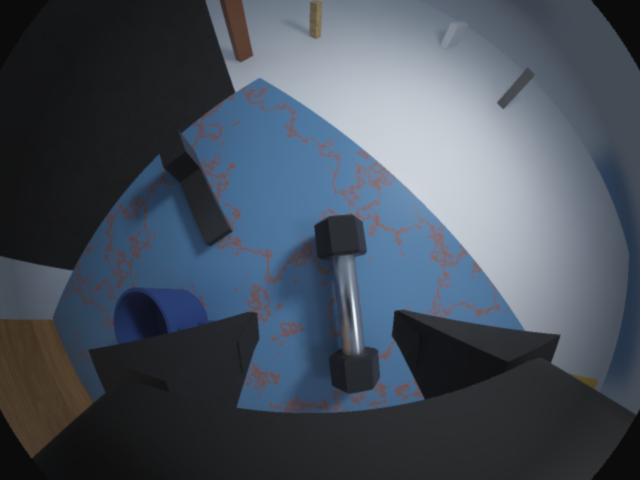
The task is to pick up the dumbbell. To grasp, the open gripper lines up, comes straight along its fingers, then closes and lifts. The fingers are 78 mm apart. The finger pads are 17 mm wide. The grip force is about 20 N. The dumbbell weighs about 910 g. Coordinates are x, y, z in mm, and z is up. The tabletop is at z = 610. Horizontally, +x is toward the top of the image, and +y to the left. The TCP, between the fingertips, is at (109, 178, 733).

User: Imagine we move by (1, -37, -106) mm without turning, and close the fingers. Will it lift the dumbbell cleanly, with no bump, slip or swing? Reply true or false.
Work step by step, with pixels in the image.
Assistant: Open fingertips: (318, 307) and (391, 304)
Their height above the table: 17 mm
Way in: clear.
The fingers overlap it by 20 mm from their tips.
Width at the pads: 25 mm
Once gripped, the pads press on it about 5° from head-on.
Weight: about 910 g
Center of mass: (348, 305)
The pads can hold that.
Answer: true

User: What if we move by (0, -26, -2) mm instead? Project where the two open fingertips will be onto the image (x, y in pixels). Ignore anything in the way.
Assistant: (303, 326) and (428, 319)

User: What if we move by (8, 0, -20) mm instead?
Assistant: (265, 308) and (382, 307)
